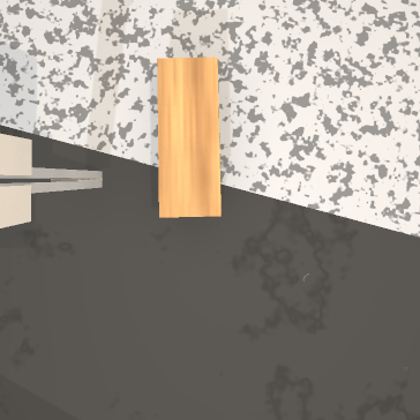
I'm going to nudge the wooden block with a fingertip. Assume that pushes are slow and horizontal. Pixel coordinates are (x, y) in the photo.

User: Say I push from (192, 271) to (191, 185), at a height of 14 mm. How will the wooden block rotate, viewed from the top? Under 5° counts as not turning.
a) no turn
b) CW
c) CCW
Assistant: a

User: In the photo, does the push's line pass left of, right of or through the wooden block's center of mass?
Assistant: Through it

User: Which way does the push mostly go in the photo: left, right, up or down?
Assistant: up
